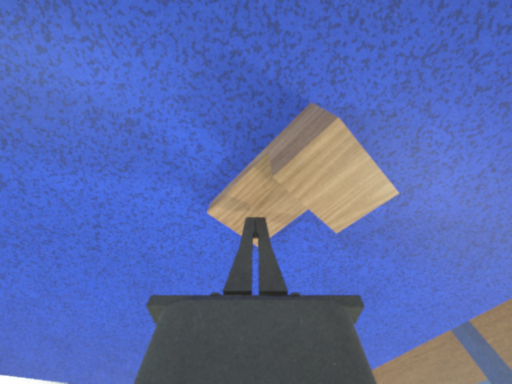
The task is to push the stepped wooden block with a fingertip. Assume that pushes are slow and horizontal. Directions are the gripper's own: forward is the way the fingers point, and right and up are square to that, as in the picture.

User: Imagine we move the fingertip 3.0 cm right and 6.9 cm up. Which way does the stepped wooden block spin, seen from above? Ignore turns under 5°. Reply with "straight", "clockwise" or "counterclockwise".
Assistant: clockwise

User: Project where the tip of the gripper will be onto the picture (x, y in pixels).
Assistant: [307, 127]

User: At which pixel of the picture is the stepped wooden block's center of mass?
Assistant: [300, 179]

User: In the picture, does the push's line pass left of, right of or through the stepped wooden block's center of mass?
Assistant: Left of it

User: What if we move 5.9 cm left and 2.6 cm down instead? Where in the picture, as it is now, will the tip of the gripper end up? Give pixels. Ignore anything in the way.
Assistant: [184, 243]

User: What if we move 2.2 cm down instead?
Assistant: [255, 240]

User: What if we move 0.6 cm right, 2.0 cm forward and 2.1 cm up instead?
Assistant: [263, 183]

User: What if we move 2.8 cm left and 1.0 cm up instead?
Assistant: [218, 209]

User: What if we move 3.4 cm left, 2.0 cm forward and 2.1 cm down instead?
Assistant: [218, 223]
